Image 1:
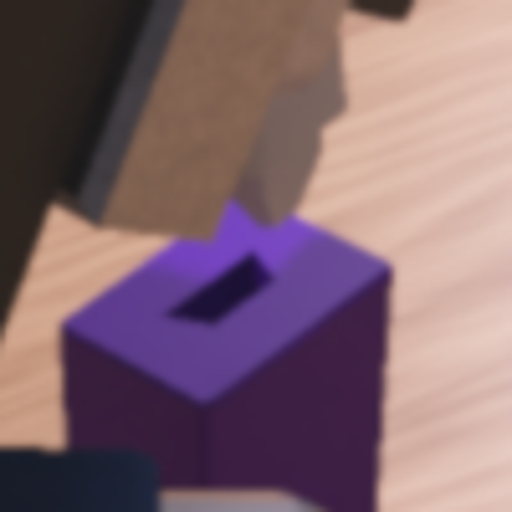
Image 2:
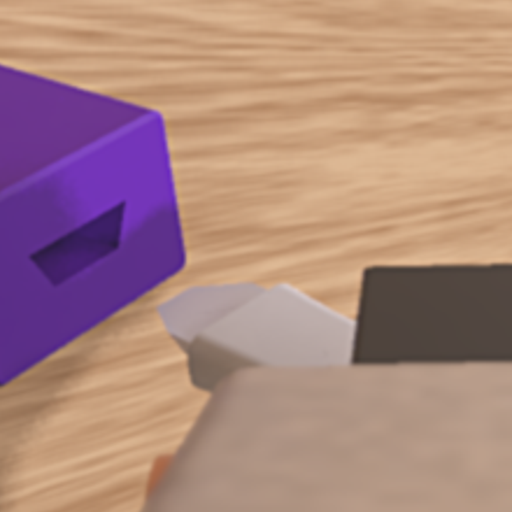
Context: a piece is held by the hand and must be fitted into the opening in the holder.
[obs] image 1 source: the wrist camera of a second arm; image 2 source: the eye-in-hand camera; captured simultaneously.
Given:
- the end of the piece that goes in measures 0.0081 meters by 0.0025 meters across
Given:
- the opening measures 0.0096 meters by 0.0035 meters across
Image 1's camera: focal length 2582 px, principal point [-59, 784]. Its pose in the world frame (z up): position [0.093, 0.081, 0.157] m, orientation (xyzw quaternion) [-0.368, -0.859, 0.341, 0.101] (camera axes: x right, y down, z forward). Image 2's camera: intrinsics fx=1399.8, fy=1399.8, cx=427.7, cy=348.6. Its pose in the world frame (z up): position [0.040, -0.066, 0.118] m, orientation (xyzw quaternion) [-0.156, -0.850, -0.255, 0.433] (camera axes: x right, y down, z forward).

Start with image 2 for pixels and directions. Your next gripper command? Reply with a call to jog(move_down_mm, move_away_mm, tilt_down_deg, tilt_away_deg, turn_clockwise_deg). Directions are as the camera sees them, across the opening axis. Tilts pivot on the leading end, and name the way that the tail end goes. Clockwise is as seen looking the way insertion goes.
jog(-1.4, -3.5, -3, 3, 0)
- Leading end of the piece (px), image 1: [280, 216]
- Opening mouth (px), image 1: [226, 292]
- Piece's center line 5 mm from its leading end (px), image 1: [279, 156]
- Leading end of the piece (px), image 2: [174, 302]
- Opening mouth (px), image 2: [83, 247]
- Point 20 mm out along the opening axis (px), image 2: [290, 326]
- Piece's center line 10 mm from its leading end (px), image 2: [271, 348]
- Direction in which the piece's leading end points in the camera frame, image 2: [-0.77, -0.34, 0.54]
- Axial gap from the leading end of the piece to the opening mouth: 7 mm
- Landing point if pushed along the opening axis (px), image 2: [106, 276]
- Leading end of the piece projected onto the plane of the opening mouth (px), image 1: [278, 301]
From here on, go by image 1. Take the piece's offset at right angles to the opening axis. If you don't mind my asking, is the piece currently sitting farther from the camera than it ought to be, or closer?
closer
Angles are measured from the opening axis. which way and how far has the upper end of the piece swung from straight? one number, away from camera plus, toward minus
-3°
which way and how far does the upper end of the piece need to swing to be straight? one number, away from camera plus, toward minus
+3°
